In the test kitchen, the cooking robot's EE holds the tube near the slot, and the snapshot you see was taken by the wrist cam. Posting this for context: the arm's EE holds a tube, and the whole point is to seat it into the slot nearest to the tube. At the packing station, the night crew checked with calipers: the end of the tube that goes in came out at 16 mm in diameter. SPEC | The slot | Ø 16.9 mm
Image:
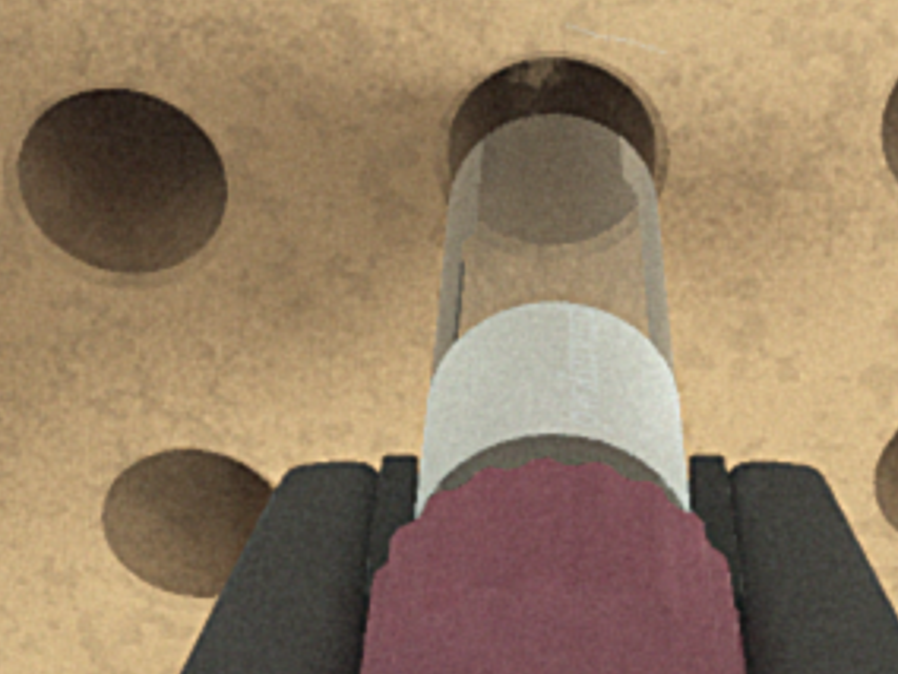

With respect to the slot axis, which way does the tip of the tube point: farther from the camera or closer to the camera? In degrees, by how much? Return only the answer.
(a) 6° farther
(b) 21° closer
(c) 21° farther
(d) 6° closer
a
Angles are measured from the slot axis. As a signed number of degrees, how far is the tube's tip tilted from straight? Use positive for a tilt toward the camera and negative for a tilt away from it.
-6°
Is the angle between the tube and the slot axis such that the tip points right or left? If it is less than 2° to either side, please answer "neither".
neither
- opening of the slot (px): (552, 159)
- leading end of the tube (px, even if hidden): (553, 208)
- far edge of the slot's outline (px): (554, 251)
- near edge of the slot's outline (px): (549, 62)
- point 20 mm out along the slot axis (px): (555, 289)
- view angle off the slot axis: 28°
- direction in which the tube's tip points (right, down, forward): [0.00, -0.51, 0.86]
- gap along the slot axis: 8 mm
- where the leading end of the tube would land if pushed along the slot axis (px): (552, 158)
